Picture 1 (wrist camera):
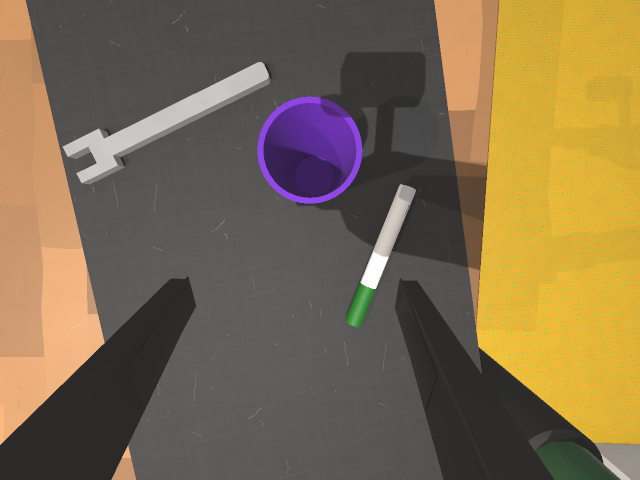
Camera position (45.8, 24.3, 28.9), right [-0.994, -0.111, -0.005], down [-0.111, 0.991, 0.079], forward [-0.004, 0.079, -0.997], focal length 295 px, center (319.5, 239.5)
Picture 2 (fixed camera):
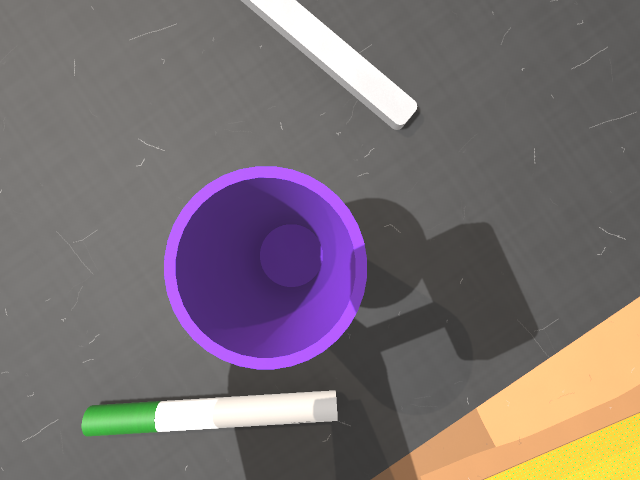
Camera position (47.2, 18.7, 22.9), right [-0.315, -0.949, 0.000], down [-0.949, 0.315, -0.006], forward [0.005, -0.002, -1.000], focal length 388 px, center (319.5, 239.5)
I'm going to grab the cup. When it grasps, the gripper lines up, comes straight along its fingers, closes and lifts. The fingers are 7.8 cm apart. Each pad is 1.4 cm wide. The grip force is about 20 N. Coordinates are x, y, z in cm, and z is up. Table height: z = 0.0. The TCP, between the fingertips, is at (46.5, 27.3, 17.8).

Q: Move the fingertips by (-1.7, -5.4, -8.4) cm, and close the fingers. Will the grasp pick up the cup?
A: No.

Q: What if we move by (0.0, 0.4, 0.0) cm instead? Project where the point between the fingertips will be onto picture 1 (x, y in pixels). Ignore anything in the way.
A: (293, 302)

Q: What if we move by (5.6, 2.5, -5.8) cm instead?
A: (204, 298)
